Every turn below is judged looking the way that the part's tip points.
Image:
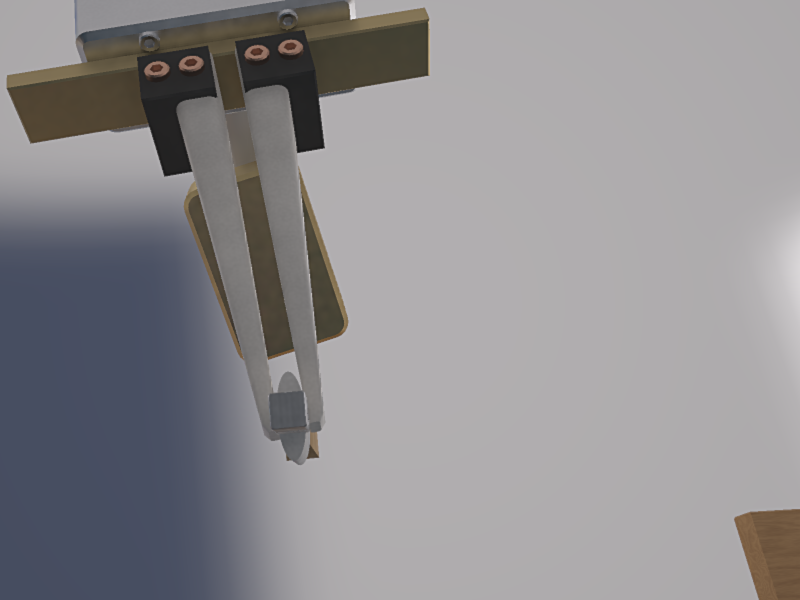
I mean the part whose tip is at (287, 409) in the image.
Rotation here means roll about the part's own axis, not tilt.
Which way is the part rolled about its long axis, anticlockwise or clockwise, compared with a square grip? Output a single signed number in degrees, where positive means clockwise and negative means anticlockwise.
-7

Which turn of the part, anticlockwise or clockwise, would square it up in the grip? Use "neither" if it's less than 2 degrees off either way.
Clockwise

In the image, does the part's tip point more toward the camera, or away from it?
Toward
